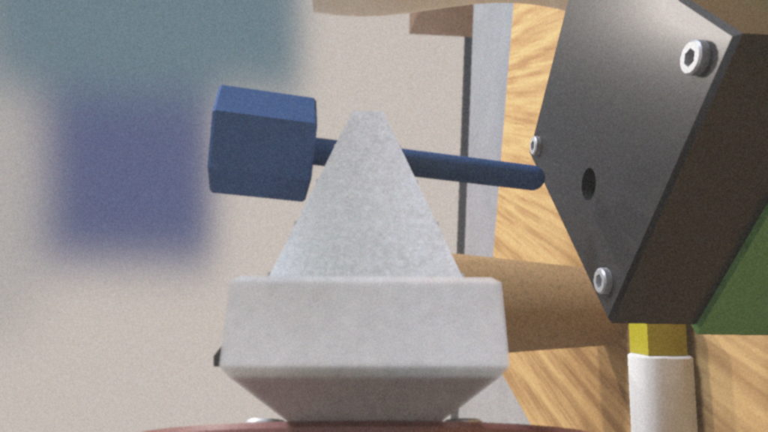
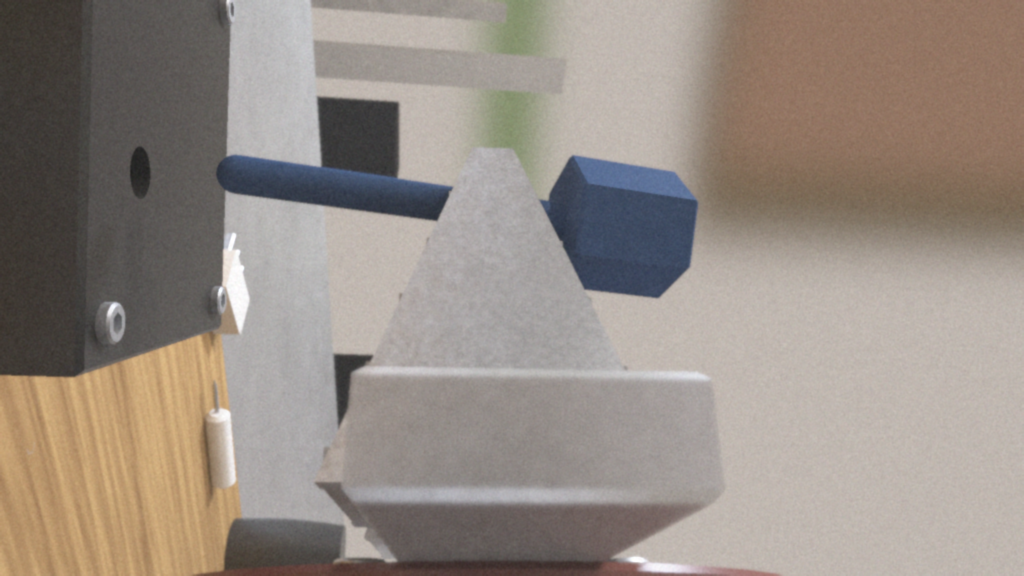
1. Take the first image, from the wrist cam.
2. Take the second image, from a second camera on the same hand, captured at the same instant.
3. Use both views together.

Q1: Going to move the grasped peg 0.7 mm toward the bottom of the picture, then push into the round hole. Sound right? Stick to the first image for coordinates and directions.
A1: Not yet. Tilt the grasped peg's rear end 5° toward the bottom of the picture and 8° away from the viewer, pivoting on its leading end. Then make that move, and guide it straight in.
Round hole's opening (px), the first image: (588, 184)
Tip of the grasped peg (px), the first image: (543, 179)
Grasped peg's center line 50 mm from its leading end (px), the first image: (295, 148)
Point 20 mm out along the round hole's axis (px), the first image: (491, 181)
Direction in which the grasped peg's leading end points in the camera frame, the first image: [0.97, 0.10, 0.22]
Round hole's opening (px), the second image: (140, 172)
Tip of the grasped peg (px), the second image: (216, 171)
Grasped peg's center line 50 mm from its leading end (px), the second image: (580, 223)
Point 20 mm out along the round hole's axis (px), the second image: (300, 181)
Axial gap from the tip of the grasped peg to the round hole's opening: 9.3 mm
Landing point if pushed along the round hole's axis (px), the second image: (141, 167)
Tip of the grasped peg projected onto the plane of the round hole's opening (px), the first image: (587, 180)

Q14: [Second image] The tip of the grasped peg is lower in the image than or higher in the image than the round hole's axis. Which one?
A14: Higher

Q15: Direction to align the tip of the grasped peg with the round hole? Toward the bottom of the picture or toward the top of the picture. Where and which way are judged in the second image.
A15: Down

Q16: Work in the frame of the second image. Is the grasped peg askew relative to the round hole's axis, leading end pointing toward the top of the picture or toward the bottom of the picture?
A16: Up

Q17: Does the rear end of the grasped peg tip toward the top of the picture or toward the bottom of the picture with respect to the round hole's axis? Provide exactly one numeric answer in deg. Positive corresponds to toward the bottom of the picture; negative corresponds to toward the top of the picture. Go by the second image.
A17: 5
